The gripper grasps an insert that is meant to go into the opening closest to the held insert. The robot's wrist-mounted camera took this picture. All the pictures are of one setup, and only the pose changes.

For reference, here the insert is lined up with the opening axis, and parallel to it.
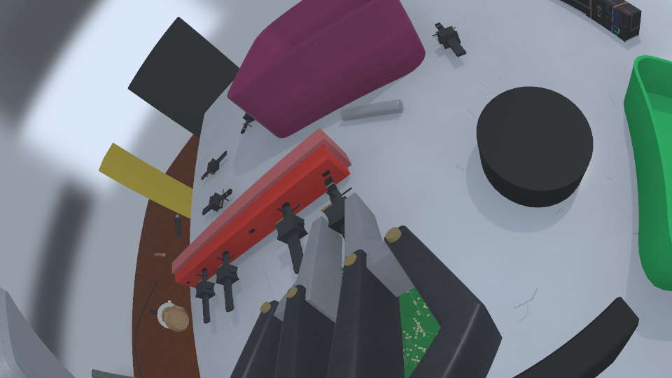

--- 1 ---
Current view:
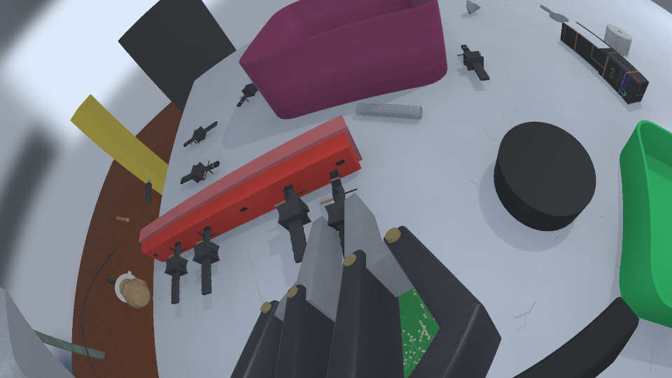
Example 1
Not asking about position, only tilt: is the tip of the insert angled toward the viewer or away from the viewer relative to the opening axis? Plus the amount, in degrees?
Toward, 5.7°
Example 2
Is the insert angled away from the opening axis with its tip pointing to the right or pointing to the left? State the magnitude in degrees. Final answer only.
Right, 6.0°
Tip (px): (334, 172)
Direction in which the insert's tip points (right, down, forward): [-0.17, -0.83, 0.52]

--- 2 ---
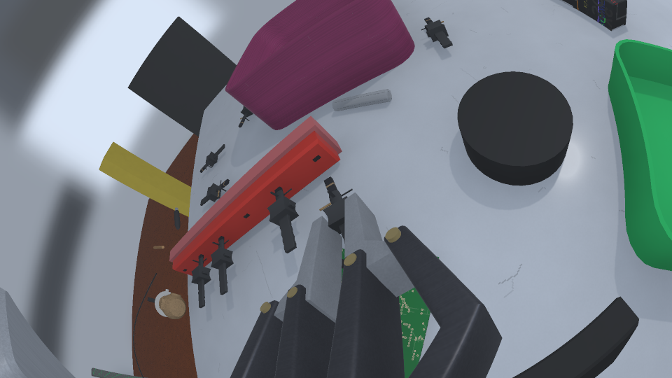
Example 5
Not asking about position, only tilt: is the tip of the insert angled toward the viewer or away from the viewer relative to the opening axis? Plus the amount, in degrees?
0.0°
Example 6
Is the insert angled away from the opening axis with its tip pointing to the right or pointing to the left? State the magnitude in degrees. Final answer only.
0.0°
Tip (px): (328, 179)
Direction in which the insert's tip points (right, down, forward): [-0.29, -0.70, 0.65]

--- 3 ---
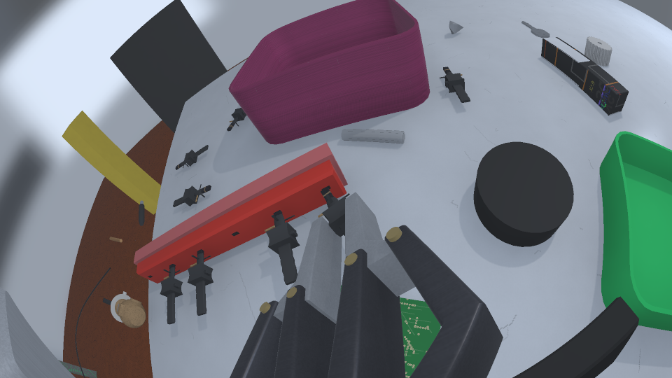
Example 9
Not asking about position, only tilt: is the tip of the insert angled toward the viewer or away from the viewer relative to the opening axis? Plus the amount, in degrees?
Away, 12.5°
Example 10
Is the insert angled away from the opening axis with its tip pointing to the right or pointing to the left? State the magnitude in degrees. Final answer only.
Left, 7.6°
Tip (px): (324, 190)
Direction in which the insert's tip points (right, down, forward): [-0.36, -0.50, 0.79]

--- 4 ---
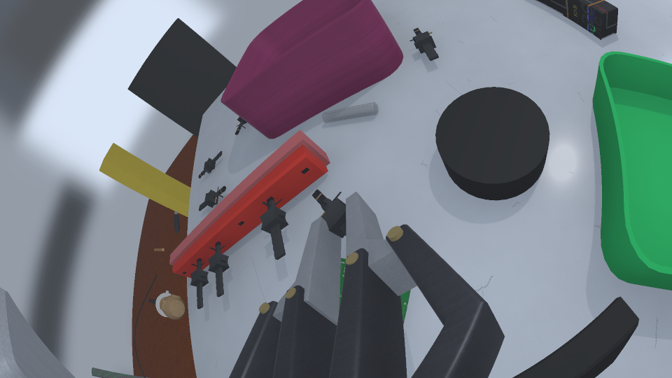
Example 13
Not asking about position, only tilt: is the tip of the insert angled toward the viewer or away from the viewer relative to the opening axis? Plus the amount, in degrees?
Away, 10.7°
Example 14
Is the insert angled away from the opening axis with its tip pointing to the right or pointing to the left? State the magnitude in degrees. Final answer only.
Left, 16.1°
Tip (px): (315, 193)
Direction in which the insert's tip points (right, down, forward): [-0.51, -0.46, 0.73]

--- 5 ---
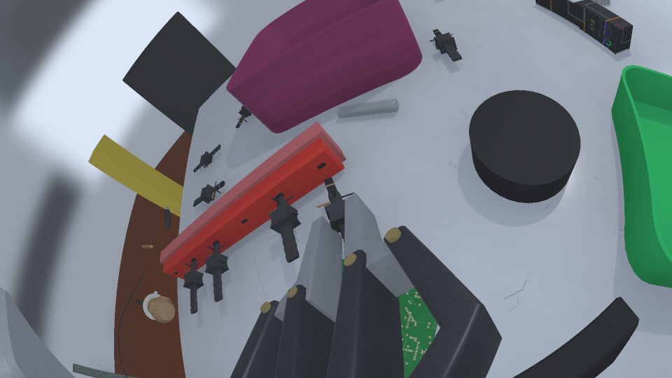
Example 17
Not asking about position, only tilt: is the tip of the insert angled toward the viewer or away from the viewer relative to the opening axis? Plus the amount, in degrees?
0.0°
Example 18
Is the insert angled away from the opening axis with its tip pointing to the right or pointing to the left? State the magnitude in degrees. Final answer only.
0.0°
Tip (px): (328, 179)
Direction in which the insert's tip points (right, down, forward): [-0.29, -0.70, 0.65]
